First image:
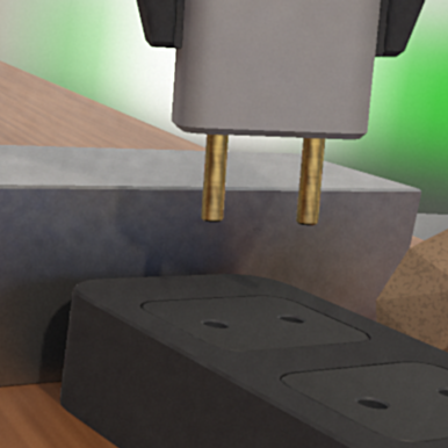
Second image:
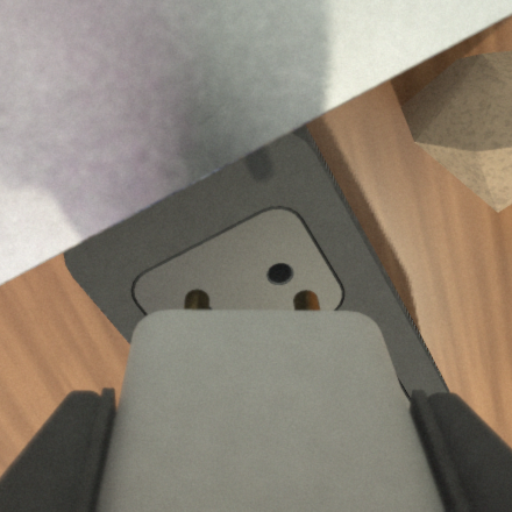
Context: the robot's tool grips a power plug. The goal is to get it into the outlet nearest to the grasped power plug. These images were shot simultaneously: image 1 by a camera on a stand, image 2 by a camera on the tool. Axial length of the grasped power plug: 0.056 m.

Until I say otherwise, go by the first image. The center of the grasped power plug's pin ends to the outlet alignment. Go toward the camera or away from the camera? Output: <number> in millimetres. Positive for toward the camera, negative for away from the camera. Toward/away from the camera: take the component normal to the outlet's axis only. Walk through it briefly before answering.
The first image: leading end at (259, 222), outlet at (254, 321)
The second image: leading end at (251, 298), outlet at (239, 294)
Let g be the gap along the axis, d the offset away from the first image's camera, and s the offset to the right in the first image
s ≈ -2.4 mm
In the first image it looks 19.4 mm out along the axis: 0.96 g + 0.26 d = 19.4
In the second image it looks 1.0 mm out along the axis: 0.62 g - 0.74 d + 0.27 s = 1.0
Solving: g = 17.0 mm, d = 12.0 mm
=> 12.0
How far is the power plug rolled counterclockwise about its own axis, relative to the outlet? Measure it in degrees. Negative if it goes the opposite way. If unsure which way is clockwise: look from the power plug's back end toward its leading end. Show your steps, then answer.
Across its leading end, its midline runs from (201, 220) to (317, 224)
Matched to the outlet, that would run from (213, 225) to (303, 219)
So it's rolled about 30° clockwise
=> -30
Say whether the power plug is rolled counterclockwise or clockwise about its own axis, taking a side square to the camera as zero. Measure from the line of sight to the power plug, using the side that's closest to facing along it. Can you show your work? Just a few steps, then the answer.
Across its leading end, its midline runs from (201, 220) to (317, 224)
Square to the camera, that would run from (201, 219) to (318, 226)
So it's rolled about 11° counterclockwise
=> Counterclockwise
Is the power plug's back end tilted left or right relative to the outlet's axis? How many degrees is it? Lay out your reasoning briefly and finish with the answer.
Leading end at (259, 222)
30 mm back along its center line: (271, 67)
If it were straight, that would be at (285, 69)
The difference has a component of 13.9 px left
At about 5.25 px/mm, that's 13.9 / 5.25 = 2.6 mm
Its back end leans asin(2.6 / 30) = 5° that way, so its leading end points right
=> Left, 5°
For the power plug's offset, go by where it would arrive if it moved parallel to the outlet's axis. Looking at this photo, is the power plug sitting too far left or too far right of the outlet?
It's sitting too far left.
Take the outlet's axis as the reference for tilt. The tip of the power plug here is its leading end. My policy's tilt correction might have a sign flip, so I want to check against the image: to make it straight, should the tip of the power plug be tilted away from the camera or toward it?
The tip should be tilted away from the camera.
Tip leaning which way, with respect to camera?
Toward the camera.
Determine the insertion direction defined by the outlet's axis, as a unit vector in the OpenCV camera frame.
[-0.12, 0.94, 0.31]
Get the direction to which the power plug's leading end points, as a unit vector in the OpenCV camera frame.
[-0.04, 0.97, 0.26]
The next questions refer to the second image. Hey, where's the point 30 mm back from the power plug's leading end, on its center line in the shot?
(259, 430)
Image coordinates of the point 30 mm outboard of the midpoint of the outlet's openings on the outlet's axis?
(257, 407)
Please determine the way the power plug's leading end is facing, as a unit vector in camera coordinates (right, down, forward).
[0.00, -0.39, 0.92]
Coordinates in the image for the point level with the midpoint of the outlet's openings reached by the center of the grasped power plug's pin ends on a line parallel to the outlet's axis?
(241, 244)
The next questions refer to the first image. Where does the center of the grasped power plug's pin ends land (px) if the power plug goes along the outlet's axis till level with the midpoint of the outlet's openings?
(245, 303)
